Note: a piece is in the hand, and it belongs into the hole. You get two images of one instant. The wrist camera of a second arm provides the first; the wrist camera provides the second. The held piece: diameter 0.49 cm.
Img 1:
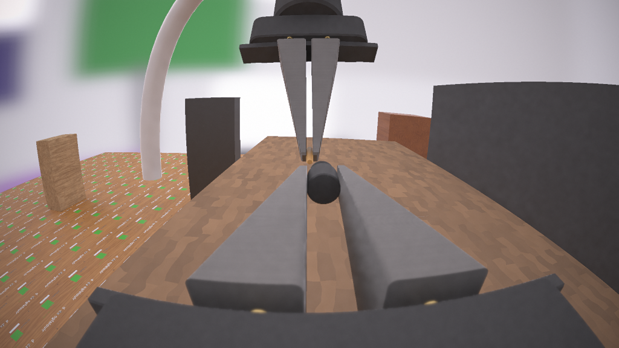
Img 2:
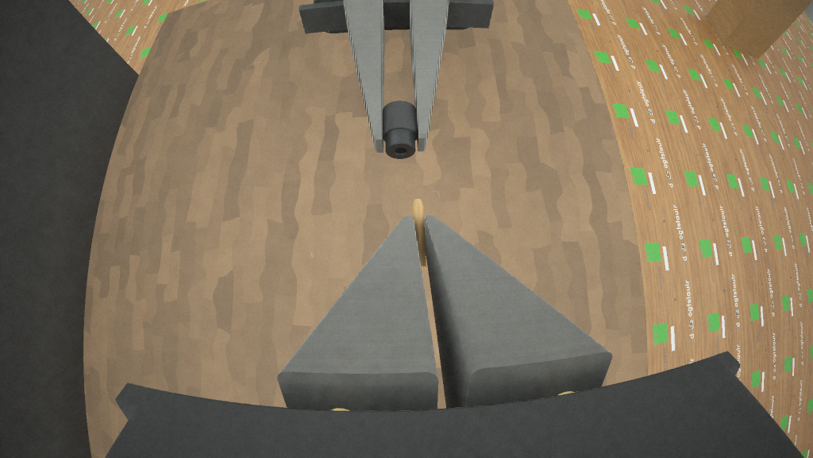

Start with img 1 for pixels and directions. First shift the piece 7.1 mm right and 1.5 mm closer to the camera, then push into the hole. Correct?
Yes. It's already straight, so go ahead.
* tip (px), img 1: [309, 162]
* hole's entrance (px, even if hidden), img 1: [321, 172]
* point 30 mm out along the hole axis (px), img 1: [319, 157]
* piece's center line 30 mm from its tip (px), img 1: [309, 150]
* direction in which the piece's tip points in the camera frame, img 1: [0.00, 0.35, -0.93]
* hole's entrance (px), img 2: [400, 151]
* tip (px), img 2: [417, 200]
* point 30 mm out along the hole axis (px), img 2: [402, 209]
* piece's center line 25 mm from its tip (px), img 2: [420, 254]
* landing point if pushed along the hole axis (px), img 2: [415, 153]
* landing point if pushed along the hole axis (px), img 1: [309, 175]
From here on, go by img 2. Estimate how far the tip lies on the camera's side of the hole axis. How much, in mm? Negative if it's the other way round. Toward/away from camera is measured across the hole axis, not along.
-2.1
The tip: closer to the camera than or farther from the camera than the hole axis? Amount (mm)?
farther, 2.1 mm
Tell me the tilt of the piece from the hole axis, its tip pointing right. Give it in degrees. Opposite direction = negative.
0.0
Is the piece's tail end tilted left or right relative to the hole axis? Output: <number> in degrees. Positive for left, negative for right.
0.0
